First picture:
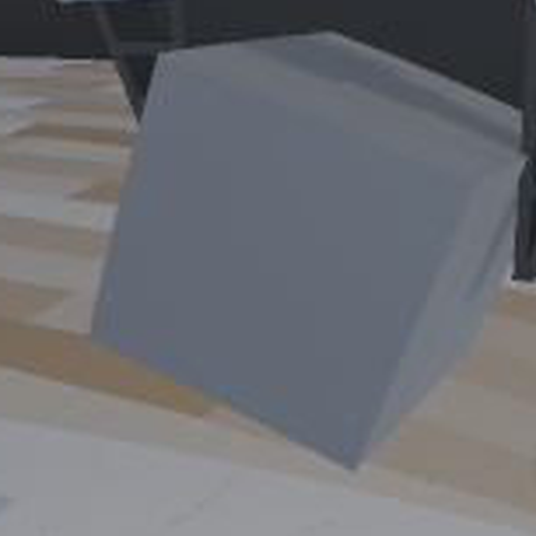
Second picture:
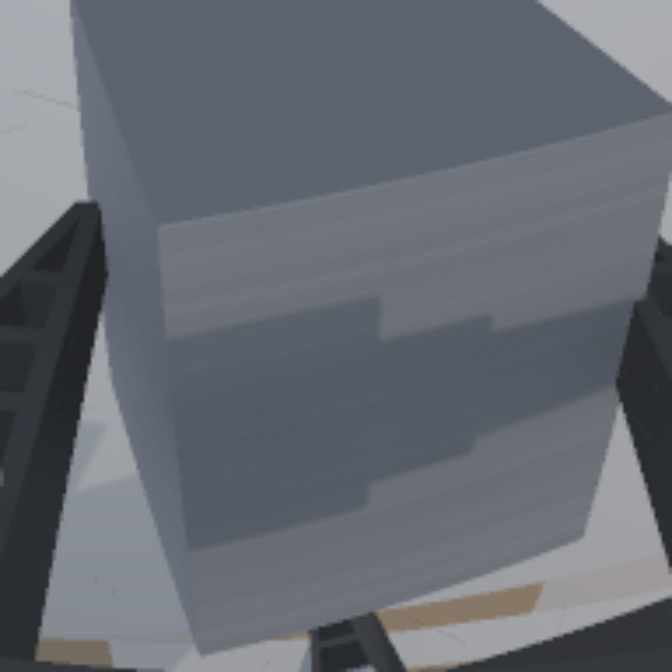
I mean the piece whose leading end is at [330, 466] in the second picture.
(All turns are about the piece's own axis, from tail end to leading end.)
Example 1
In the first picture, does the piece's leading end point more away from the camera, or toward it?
Toward
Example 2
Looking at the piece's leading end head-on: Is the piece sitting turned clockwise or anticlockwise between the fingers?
Clockwise
